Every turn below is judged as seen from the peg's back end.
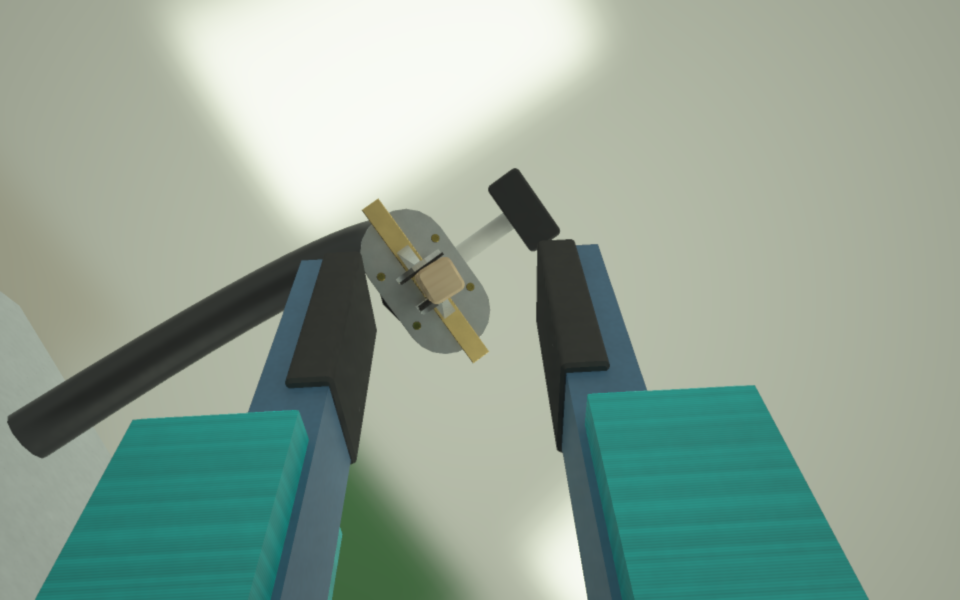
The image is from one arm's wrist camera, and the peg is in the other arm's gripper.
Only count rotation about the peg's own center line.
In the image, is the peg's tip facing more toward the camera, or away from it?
toward
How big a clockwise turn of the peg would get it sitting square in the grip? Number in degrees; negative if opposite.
4
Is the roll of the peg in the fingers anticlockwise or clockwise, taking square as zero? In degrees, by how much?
anticlockwise, 4°
